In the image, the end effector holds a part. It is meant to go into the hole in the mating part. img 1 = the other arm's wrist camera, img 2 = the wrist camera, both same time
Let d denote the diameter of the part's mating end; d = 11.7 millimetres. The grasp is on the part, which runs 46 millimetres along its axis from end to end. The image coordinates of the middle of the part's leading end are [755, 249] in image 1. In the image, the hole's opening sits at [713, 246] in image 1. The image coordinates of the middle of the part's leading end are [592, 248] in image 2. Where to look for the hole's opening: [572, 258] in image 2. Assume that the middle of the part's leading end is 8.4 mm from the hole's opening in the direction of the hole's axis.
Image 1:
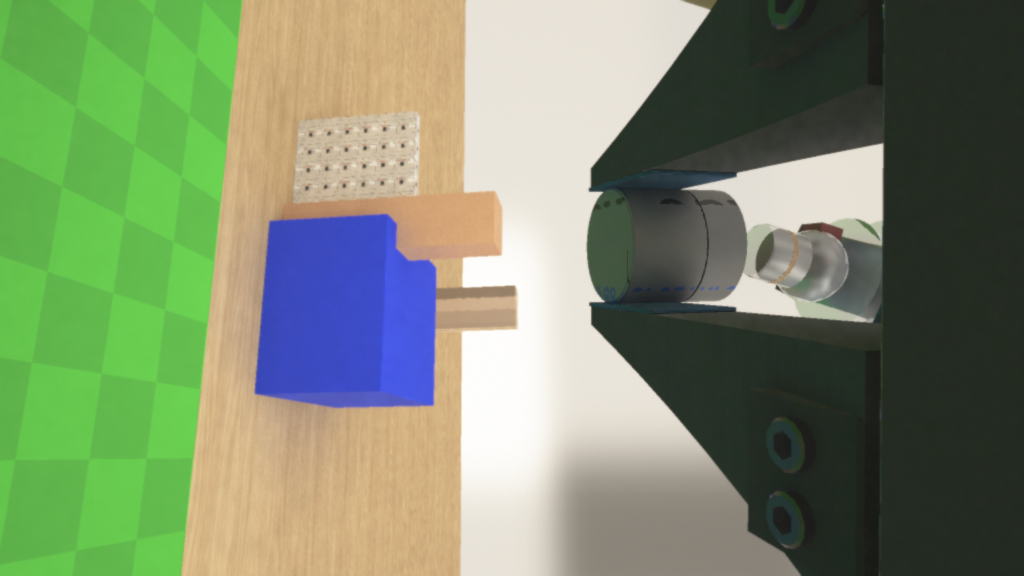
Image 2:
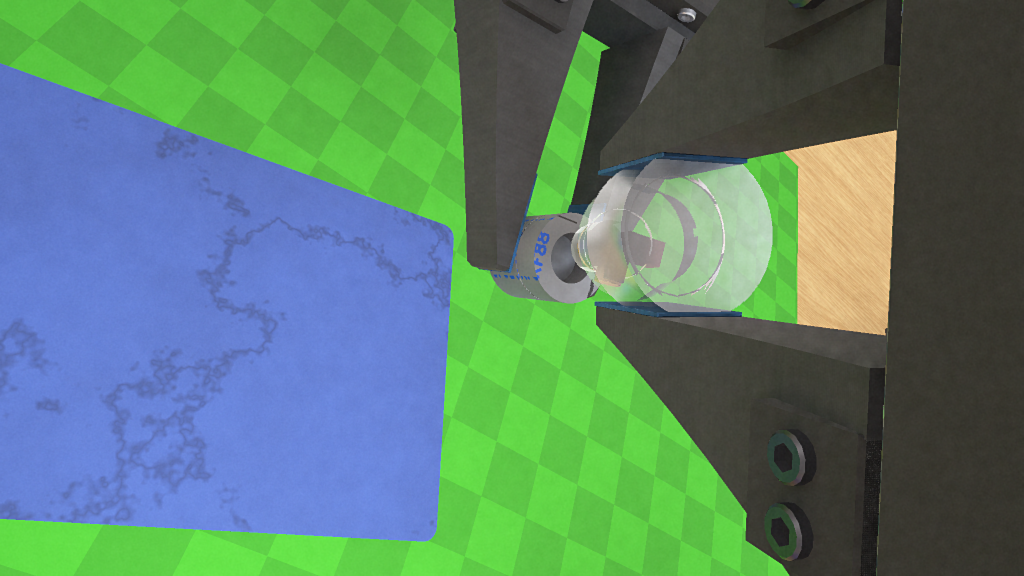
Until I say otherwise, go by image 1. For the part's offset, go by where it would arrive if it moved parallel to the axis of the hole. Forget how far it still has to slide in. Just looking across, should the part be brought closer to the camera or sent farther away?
farther away
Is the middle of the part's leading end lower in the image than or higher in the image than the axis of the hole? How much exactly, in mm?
0.7 mm lower
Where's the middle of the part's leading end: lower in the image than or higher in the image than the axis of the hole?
lower
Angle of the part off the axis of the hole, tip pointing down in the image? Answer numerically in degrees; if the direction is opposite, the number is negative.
-14
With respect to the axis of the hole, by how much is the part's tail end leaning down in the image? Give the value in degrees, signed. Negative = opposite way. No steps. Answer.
14
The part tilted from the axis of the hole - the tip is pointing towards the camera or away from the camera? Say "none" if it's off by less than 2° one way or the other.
none
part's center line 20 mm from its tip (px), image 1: [831, 272]
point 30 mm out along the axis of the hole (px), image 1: [832, 246]
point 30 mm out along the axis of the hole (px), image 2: [654, 259]
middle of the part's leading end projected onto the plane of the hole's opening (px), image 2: [571, 248]
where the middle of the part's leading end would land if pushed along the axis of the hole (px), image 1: [720, 249]
